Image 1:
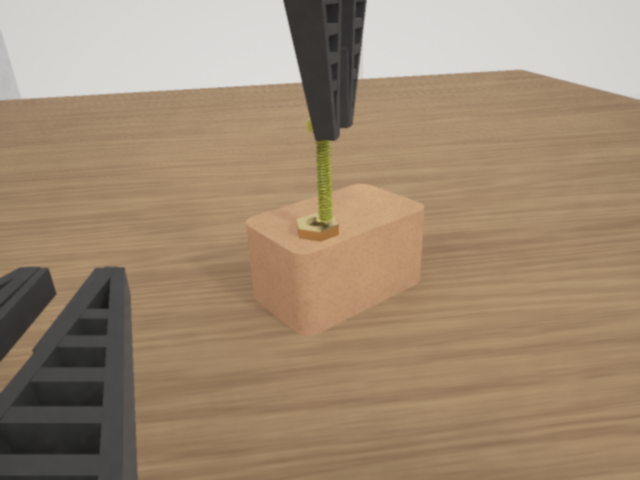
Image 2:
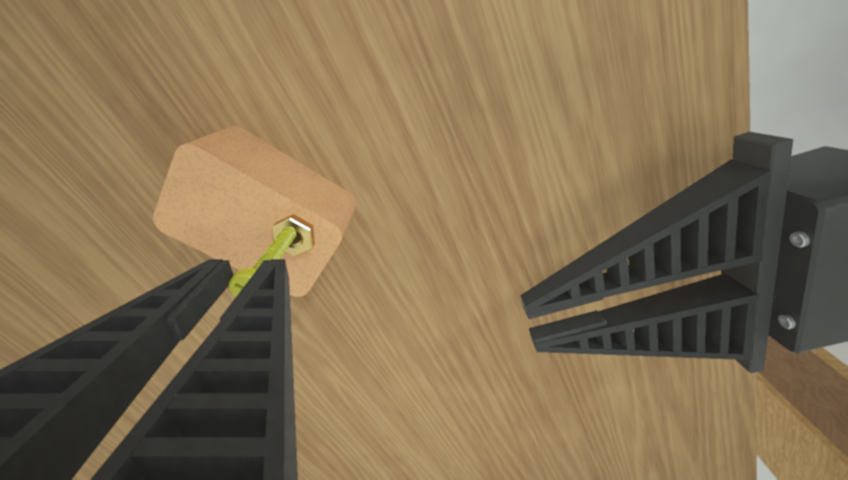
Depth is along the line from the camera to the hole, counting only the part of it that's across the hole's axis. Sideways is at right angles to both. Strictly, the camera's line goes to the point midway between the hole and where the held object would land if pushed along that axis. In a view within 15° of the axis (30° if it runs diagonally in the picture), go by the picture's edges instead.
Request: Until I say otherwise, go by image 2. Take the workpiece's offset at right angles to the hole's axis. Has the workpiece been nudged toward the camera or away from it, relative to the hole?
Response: Toward it
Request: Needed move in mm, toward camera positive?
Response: -2.8 mm
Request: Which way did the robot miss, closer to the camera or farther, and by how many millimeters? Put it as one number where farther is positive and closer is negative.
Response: -2.8 mm
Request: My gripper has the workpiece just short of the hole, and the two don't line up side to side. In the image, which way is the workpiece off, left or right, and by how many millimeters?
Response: Left, 2.3 mm
